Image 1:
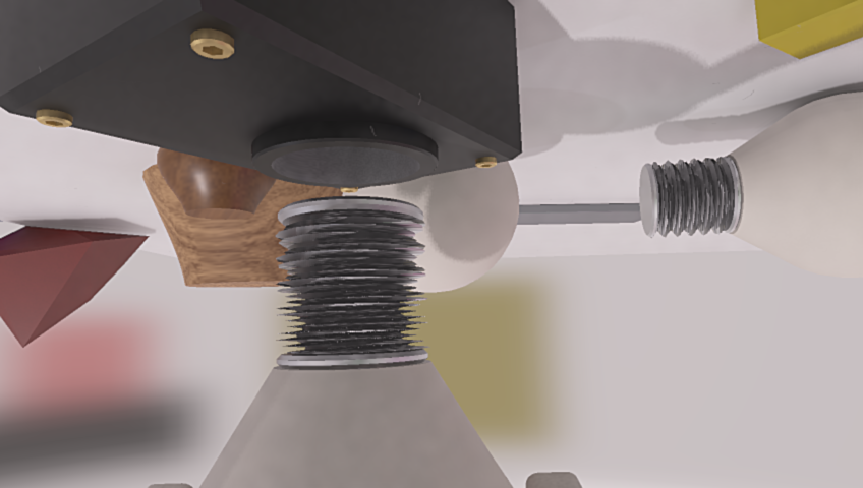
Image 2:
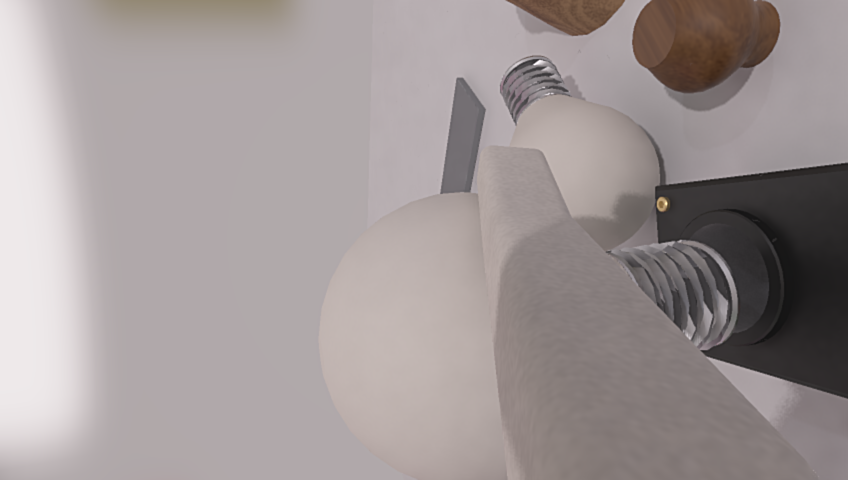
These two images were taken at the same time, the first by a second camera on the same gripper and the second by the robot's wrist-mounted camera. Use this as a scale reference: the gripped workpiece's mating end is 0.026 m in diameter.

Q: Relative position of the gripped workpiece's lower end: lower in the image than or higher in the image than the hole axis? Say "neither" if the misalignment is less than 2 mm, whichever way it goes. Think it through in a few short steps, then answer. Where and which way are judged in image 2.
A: Leading end at x=697, y=293, hole at x=720, y=277
Gap along the axis ≈ 8.6 mm
Pushed straight in, it lands at x=727, y=289
Its miss has a component of 11.9 px down in the image
Scale that way ≈ 4.21 px/mm
Offset = 11.9 / 4.21 = 2.8 mm
So: lower
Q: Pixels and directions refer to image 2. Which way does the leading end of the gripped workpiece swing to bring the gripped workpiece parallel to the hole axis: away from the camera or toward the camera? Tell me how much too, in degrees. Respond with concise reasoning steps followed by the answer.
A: Leading end at x=697, y=293
50 mm back along its center line: x=504, y=326
If it were straight, that would be at x=500, y=319
The difference has a component of 2.6 px toward the camera
At about 1.78 px/mm, that's 2.6 / 1.78 = 1.5 mm
Its back end leans asin(1.5 / 50) = 2° that way, so its leading end points away from the camera
So: 2 degrees toward
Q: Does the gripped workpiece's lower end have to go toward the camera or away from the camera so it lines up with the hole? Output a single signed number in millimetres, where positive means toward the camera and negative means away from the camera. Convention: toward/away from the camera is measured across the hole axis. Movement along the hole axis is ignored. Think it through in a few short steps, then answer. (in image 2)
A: Image 2: leading end at x=697, y=293, hole at x=720, y=277
Image 1: leading end at x=352, y=212, hole at x=347, y=168
Let g be the gap along the axis, d the offset away from image 2's camera, and s the offset downward in image 2
s ≈ 2.8 mm
In image 2 it looks 5.4 mm out along the axis: 0.73 g + 0.68 d - 0.01 s = 5.4
In image 1 it looks 0.7 mm across the axis (right is positive): 0.8 d + 0.6 s = 0.7
Solving: g = 8.6 mm, d = -1.2 mm
So: -1.2
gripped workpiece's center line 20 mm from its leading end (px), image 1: x=353, y=327
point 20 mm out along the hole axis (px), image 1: x=349, y=278
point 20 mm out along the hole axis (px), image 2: x=650, y=287
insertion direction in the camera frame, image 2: [0.96, -0.09, 0.25]
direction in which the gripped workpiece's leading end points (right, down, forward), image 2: [0.95, -0.11, 0.28]
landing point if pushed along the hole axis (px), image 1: x=351, y=163
